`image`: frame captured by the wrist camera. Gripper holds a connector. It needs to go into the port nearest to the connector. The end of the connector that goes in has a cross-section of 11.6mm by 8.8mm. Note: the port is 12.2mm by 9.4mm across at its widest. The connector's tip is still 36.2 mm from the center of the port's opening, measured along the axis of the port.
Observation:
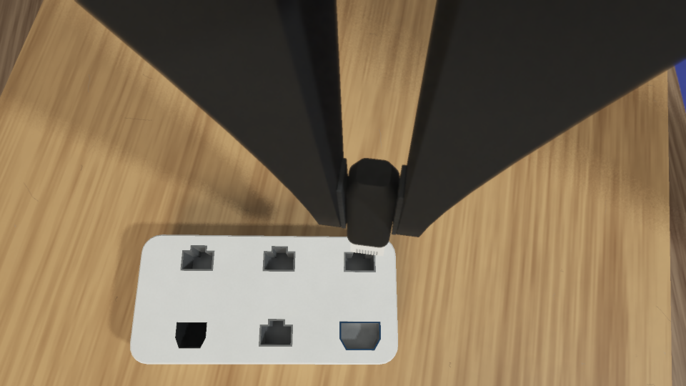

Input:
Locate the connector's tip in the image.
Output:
[367, 245]

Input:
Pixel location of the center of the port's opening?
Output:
[359, 262]

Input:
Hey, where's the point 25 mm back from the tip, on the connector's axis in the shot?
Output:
[370, 216]

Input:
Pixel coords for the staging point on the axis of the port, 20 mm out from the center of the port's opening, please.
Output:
[363, 255]

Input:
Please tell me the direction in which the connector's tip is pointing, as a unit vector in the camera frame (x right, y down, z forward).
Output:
[0.02, 0.46, 0.89]

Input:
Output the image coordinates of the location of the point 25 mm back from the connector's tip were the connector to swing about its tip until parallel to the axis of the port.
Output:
[375, 231]

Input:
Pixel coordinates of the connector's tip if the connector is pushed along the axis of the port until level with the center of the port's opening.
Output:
[360, 259]

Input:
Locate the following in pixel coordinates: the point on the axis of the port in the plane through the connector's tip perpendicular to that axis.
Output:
[367, 248]

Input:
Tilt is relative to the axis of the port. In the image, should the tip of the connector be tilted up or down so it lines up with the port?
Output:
up

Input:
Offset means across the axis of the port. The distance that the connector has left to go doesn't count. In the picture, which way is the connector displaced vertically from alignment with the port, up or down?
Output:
Up

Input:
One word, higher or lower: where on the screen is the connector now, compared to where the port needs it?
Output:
higher

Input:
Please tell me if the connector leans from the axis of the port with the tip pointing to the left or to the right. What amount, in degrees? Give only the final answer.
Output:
3° right

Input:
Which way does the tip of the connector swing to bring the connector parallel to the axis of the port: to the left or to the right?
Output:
Left

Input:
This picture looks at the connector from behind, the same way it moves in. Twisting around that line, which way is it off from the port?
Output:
Clockwise.
